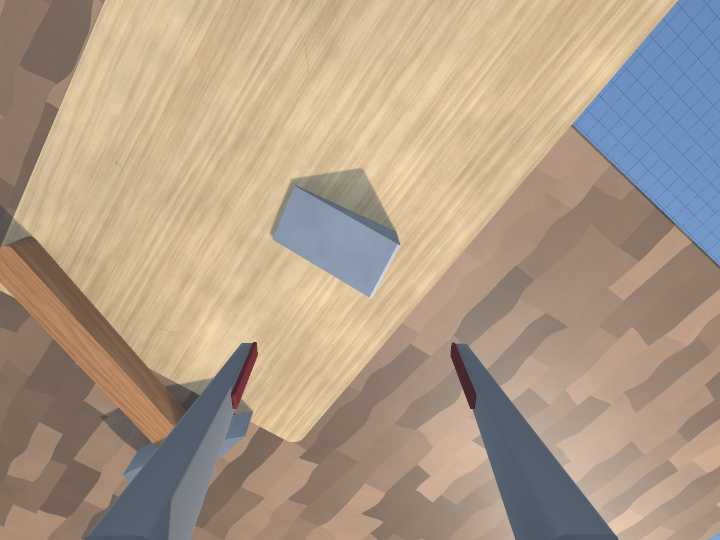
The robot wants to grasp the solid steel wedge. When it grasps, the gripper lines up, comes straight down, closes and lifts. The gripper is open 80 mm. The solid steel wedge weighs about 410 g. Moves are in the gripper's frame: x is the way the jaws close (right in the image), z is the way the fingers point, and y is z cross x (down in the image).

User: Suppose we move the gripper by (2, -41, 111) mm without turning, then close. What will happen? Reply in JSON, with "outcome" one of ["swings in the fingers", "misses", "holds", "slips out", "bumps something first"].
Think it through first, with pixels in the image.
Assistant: Open fingertips: (294, 194) and (422, 195)
Their height above the table: 17 mm
Way in: clear.
Between the pads: nothing. They close 10 mm short of it.
Answer: {"outcome": "misses"}
